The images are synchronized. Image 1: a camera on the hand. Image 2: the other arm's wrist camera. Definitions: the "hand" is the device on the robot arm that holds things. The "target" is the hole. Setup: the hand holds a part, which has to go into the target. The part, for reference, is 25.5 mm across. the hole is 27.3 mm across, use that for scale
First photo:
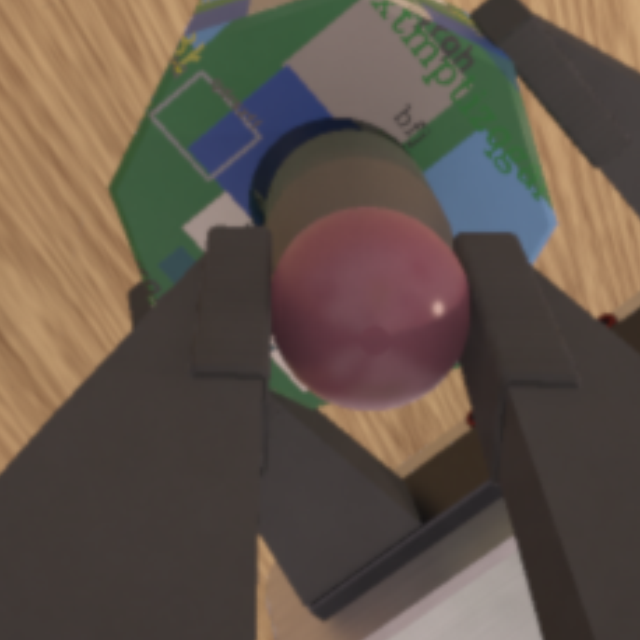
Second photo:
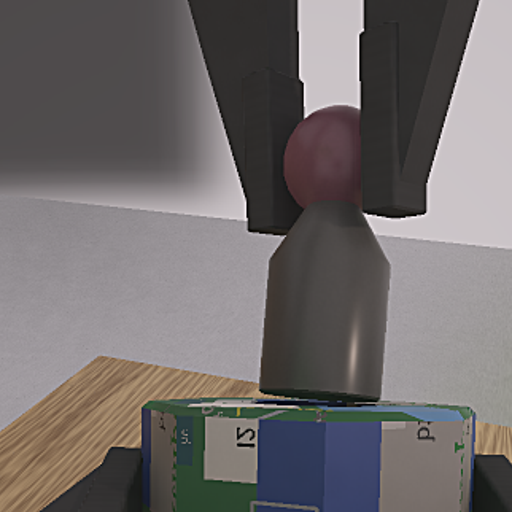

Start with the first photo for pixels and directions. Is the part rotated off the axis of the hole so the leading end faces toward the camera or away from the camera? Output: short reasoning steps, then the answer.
If it were straight, the part would be seen about 19° from end-on
It's seen about 13° from end-on
Its back end leans 19 - 13 = 6° toward the camera, so its leading end points away from the camera
=> away
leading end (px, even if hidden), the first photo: [349, 210]
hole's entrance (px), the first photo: [336, 201]
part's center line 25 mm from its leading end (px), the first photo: [357, 252]
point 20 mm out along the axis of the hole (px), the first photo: [341, 247]
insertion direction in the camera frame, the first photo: [0.04, -0.26, 0.96]
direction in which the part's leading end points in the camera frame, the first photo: [0.05, -0.16, 0.99]
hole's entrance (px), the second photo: [313, 403]
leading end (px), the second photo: [318, 397]
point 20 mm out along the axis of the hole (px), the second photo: [316, 308]
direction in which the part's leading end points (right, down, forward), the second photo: [-0.08, 1.00, -0.03]
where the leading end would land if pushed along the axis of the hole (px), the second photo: [318, 404]
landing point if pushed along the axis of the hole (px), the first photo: [348, 208]
